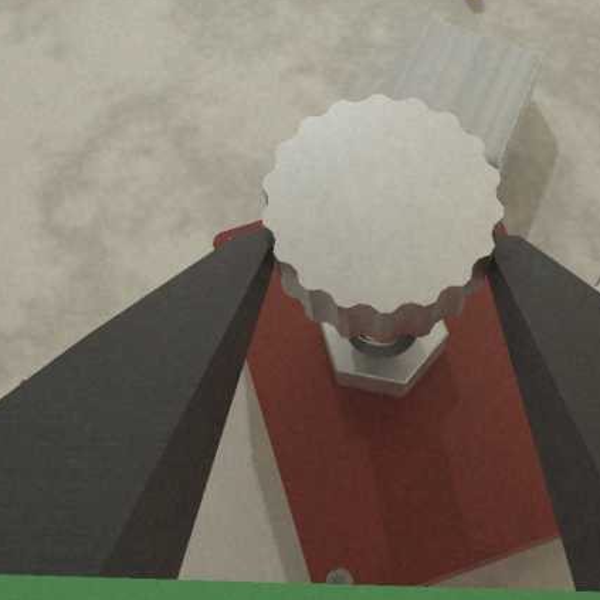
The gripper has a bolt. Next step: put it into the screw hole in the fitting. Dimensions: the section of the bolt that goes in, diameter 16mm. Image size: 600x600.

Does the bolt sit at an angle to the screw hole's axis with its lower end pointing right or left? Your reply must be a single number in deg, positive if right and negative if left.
0

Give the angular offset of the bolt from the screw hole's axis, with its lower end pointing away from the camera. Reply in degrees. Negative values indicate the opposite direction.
0

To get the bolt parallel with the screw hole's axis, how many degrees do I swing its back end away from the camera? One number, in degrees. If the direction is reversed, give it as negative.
0

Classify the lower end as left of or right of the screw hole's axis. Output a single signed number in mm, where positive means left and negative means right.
0.3

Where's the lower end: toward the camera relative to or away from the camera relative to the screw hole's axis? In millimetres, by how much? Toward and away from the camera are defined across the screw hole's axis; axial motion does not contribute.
Toward, 0.3 mm
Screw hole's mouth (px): (381, 320)
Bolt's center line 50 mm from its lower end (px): (381, 212)
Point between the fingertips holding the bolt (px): (379, 243)
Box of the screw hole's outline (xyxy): [343, 284, 420, 358]
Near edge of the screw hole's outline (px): (381, 358)
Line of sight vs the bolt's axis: 19 degrees
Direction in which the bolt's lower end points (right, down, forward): [0.03, 0.44, 0.90]
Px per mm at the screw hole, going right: 4.5
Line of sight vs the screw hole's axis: 18 degrees
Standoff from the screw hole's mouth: 6.7 mm
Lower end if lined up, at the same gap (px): (382, 310)
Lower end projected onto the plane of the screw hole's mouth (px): (380, 321)
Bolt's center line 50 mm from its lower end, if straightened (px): (382, 213)
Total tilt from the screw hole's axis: 0 degrees
